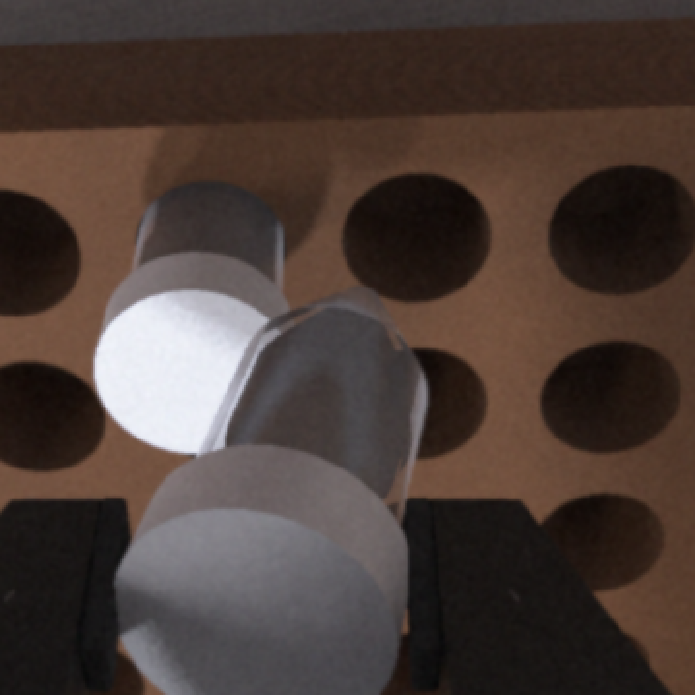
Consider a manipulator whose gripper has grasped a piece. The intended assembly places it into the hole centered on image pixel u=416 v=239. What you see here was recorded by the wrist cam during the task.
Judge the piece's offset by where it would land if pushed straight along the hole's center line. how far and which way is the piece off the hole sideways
6.8 mm left
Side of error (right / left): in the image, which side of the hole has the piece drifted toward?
Left
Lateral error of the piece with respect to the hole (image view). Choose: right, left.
Left
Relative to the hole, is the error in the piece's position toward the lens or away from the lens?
Toward the lens
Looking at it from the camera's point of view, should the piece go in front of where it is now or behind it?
behind
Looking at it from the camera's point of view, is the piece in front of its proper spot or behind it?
front
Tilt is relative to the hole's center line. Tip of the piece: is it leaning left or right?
Right.
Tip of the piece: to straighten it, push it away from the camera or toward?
Toward
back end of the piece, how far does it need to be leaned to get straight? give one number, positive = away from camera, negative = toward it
+4°
